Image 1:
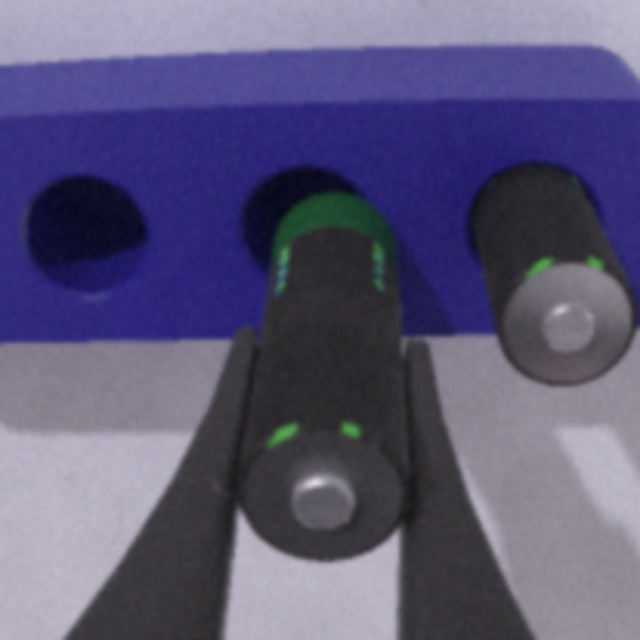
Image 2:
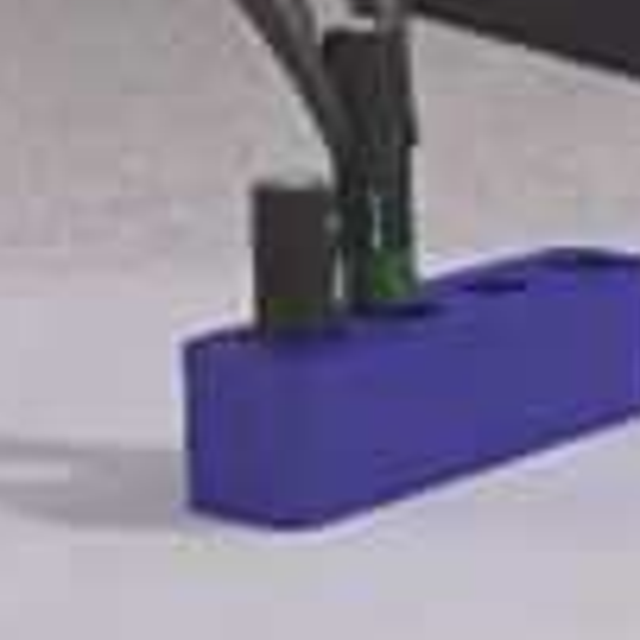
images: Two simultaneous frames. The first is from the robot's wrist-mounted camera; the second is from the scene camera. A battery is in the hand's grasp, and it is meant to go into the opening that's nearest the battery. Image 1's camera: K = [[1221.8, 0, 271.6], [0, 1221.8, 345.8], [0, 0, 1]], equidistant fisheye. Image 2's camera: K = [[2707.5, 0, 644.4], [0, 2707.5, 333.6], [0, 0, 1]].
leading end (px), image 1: (335, 248)
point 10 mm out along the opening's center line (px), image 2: (397, 255)

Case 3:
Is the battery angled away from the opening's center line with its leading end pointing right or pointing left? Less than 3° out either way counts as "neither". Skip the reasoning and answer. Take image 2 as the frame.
neither
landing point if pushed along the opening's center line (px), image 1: (335, 244)
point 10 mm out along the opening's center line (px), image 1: (303, 263)
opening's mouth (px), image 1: (307, 231)
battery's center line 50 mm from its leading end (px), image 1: (323, 497)
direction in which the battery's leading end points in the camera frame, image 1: [0.06, -0.48, 0.88]

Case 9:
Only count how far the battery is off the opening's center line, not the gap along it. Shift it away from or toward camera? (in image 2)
Away

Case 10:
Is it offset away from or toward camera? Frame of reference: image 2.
Toward
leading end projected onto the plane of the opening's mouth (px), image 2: (379, 310)

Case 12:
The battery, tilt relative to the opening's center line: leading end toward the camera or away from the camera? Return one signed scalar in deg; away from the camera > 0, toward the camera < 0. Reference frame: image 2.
-1
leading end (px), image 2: (379, 303)
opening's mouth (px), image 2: (398, 308)
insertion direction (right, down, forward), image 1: [0.07, -0.44, 0.89]

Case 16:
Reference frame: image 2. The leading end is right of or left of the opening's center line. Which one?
left

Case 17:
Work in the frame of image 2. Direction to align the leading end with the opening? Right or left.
right

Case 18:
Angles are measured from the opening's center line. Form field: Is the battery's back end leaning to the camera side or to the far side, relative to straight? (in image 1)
The back end leans 2° to the far side.
